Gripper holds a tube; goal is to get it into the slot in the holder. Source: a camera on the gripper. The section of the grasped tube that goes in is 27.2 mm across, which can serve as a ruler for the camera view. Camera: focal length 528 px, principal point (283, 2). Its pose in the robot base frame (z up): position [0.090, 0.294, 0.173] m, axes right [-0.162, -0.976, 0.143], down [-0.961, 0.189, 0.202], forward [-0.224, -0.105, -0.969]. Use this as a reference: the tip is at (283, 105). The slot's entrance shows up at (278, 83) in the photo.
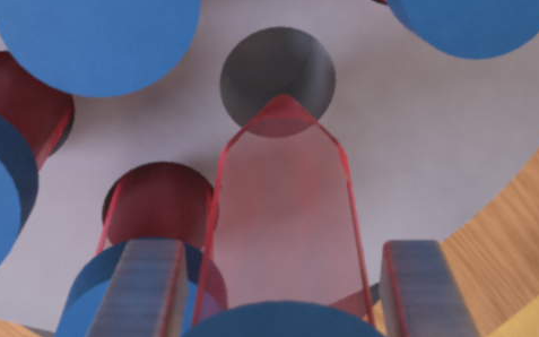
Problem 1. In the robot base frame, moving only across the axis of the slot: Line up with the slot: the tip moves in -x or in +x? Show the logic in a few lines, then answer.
Move right ≈ 0.8 mm, along [0.17, -0.99, 0.00]
Move away from the camera ≈ -3.3 mm, along [-0.99, -0.17, 0.00]
x: 0.8 × 0.17 + -3.3 × -0.99 = 3.4 mm
Final answer: +x
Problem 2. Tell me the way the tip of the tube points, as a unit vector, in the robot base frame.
[0.16, -0.17, -0.97]
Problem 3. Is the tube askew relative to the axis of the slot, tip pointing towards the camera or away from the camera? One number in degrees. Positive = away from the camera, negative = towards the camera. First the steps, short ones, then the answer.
Tip at (283, 105)
50 mm back along its center line: (283, 278)
If it were straight, that would be at (328, 229)
The difference has a component of 34.8 px away from the camera
At about 5.33 px/mm, that's 34.8 / 5.33 = 6.5 mm
Its tail end leans asin(6.5 / 50) = 7° that way, so its tip points towards the camera
Final answer: -7
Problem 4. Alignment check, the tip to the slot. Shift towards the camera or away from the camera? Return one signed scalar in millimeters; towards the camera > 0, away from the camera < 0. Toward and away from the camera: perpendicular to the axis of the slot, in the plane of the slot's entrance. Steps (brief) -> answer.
Tip at (283, 105), slot at (278, 83)
Gap along the axis ≈ 6.9 mm
Pushed straight in, it lands at (279, 95)
Its miss has a component of 11.7 px away from the camera
Scale that way ≈ 3.56 px/mm
Offset = 11.7 / 3.56 = 3.3 mm
Final answer: 3.3
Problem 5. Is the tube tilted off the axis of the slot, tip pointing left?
No
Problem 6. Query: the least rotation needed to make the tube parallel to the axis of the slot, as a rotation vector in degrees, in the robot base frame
[10, 9, 0]
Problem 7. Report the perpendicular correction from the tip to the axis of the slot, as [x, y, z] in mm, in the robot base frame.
[3.4, -0.3, 0.0]
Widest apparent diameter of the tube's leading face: 27 px
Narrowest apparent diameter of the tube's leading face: 23 px
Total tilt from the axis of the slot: 14 deg
